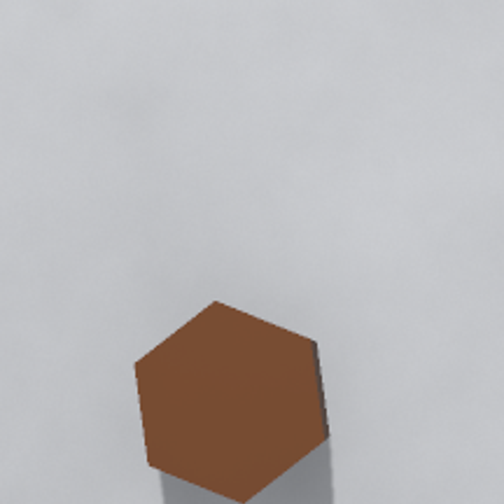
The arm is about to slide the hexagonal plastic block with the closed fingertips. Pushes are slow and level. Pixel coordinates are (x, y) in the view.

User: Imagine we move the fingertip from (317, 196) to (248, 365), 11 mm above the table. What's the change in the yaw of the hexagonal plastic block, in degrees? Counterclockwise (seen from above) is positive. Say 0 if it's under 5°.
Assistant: 0
